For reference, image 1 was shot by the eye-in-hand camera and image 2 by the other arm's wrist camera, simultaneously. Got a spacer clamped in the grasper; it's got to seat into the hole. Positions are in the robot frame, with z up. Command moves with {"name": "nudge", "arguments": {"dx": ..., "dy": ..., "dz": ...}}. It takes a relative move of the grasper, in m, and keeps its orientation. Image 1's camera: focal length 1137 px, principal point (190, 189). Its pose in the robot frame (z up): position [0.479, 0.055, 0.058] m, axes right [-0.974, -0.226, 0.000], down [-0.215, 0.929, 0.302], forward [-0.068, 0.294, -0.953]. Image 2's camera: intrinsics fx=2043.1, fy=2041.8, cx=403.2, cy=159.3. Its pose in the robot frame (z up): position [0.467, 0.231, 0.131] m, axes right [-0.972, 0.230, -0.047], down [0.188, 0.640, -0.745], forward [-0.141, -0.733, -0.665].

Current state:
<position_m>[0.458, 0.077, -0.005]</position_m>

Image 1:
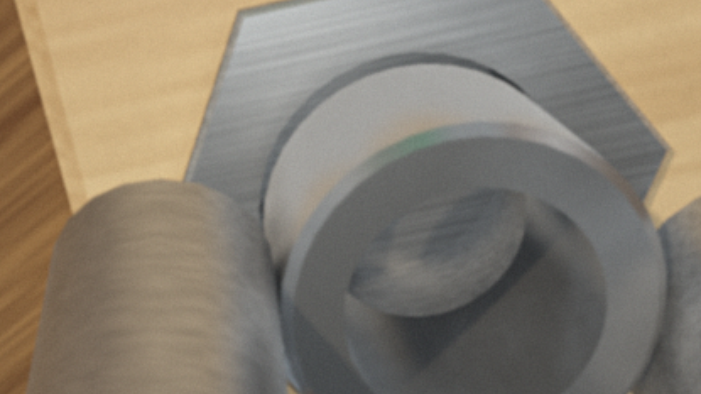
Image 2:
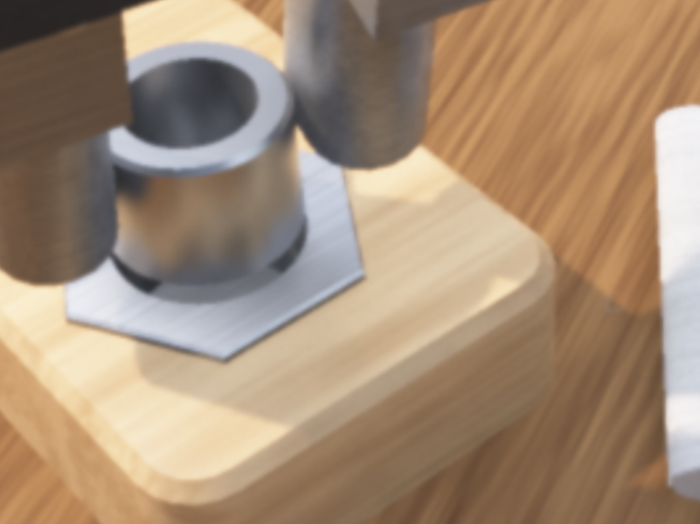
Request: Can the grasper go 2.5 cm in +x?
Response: {"name": "nudge", "arguments": {"dx": 0.025, "dy": 0.000, "dz": 0.000}}
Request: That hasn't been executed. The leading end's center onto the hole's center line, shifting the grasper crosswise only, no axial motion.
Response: {"name": "nudge", "arguments": {"dx": 0.000, "dy": 0.000, "dz": 0.000}}
